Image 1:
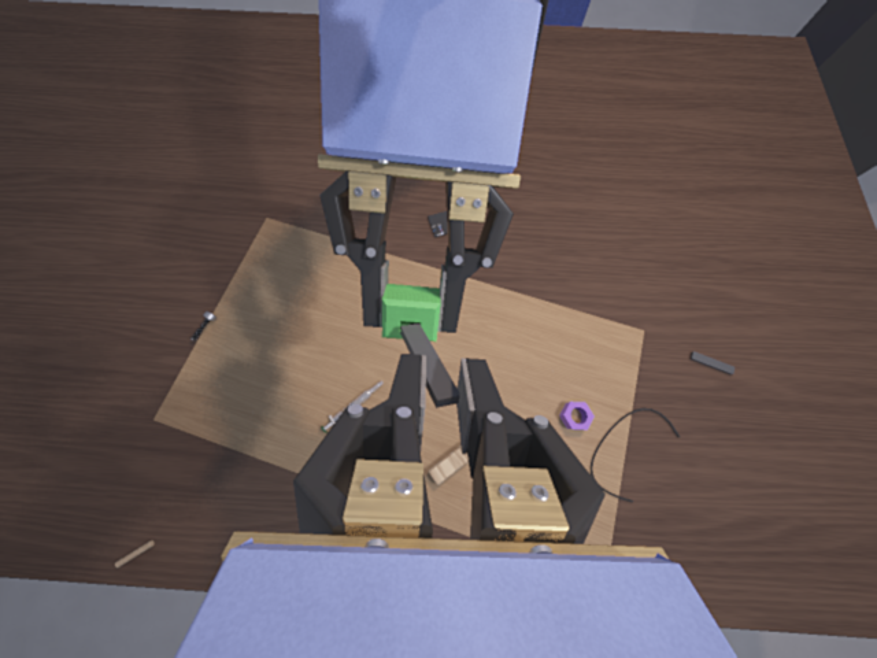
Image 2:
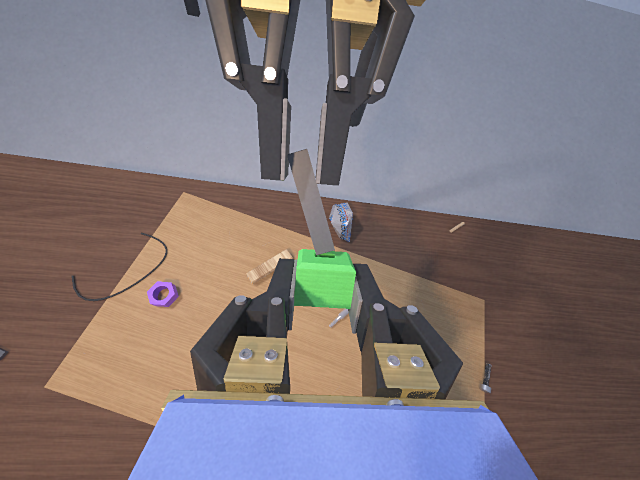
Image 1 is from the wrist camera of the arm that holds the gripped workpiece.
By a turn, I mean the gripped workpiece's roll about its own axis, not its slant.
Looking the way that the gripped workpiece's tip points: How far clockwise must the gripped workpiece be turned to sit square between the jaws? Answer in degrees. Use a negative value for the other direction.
-1.1
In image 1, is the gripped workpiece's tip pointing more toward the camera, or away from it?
away
